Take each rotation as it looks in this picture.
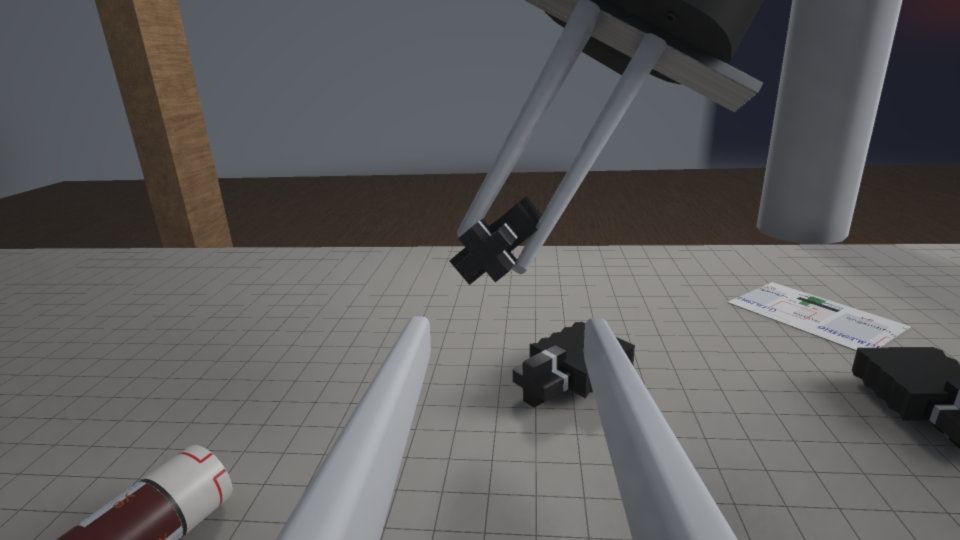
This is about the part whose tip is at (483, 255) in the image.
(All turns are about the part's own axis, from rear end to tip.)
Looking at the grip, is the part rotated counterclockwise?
no
